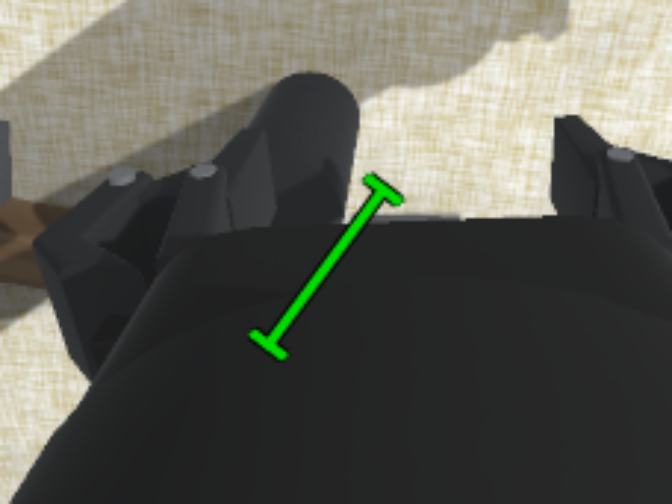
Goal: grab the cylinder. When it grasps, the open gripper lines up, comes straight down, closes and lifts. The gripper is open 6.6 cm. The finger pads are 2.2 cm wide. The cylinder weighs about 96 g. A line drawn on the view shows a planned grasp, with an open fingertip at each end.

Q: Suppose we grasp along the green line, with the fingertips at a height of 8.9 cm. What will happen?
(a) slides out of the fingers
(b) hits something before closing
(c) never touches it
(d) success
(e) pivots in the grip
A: c
